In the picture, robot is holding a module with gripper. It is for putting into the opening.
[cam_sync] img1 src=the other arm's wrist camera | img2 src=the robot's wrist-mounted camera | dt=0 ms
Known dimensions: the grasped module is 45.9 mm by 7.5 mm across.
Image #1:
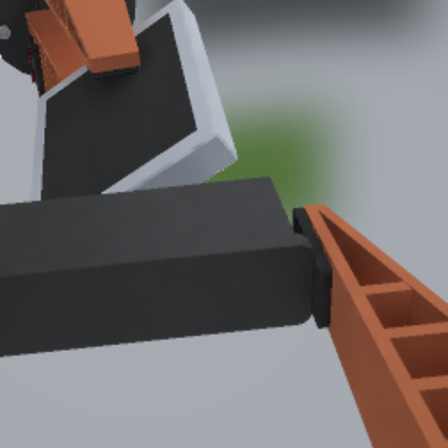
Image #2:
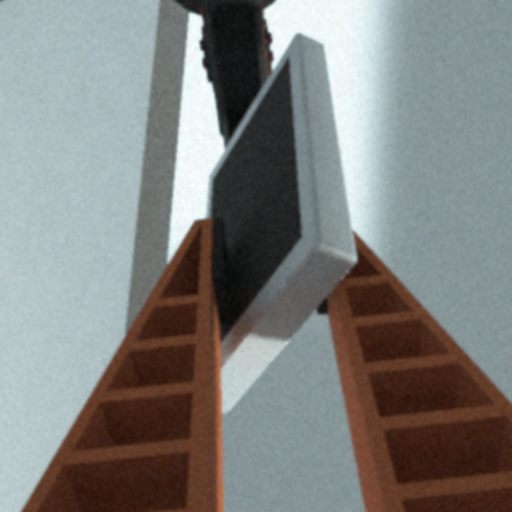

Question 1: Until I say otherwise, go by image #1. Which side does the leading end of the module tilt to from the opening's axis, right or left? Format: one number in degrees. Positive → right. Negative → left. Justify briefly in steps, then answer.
Leading end at (128, 211)
50 mm back along its center line: (117, 89)
If it were straight, that would be at (117, 104)
The difference has a component of 1.7 px right
At about 4.15 px/mm, that's 1.7 / 4.15 = 0.4 mm
Its back end leans asin(0.4 / 50) = 0° that way
Answer: 0
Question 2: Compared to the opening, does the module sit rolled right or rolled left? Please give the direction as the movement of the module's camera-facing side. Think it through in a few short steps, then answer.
Across its leading end, its midline runs from (37, 269) to (227, 148)
Matched to the opening, that would run from (10, 223) to (246, 199)
So it's rolled about 32° left
Answer: left
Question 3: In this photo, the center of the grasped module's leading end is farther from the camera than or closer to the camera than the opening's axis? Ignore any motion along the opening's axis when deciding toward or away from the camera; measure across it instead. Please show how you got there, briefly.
Image #1: leading end at (128, 211), opening at (129, 220)
Image #2: leading end at (262, 115), opening at (242, 95)
Let g be the gap along the axis, d the offset away from image #1's camera, and s the offset to the right in image #1
s ≈ 0.0 mm
In image #1 it looks 1.7 mm out along the axis: 0.53 g - 0.85 d = 1.7
In image #2 it looks 4.2 mm across the axis (right is positive): 1.0 d - 0.01 s = 4.2
Solving: g = 9.9 mm, d = 4.2 mm
Answer: farther
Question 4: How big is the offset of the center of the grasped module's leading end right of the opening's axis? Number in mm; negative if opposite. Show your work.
Leading end at (128, 211), opening at (129, 220)
Gap along the axis ≈ 10.0 mm
Pushed straight in, it lands at (131, 240)
Its miss has a component of 0.1 px right
Scale that way ≈ 5.61 px/mm
Offset = 0.1 / 5.61 = 0.0 mm
Answer: 0.0
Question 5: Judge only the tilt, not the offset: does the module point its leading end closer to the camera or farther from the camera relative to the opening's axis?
farther
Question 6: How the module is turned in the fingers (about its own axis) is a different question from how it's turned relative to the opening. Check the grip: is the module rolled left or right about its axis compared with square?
left
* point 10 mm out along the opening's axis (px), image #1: (126, 192)
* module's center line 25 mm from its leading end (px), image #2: (263, 182)
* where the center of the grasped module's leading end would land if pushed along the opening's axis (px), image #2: (259, 93)
